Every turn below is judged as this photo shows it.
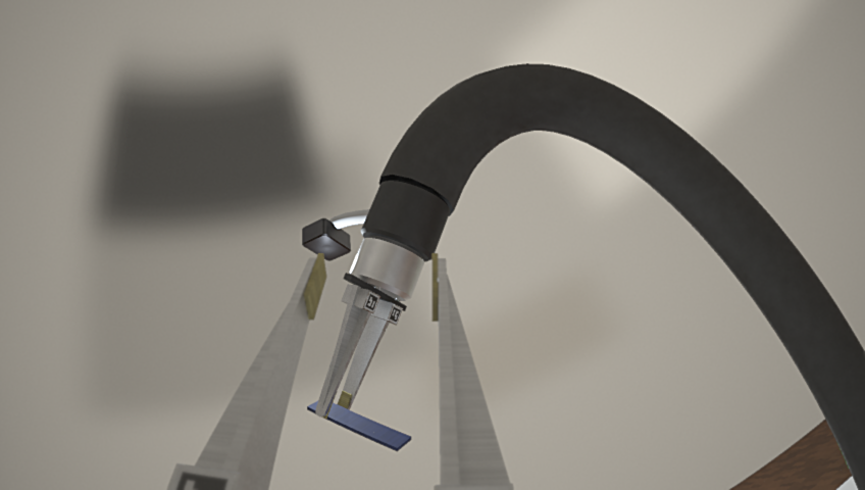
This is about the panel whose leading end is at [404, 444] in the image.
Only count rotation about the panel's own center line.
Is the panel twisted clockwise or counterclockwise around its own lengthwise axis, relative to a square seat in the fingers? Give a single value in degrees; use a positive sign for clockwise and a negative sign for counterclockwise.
-29.4
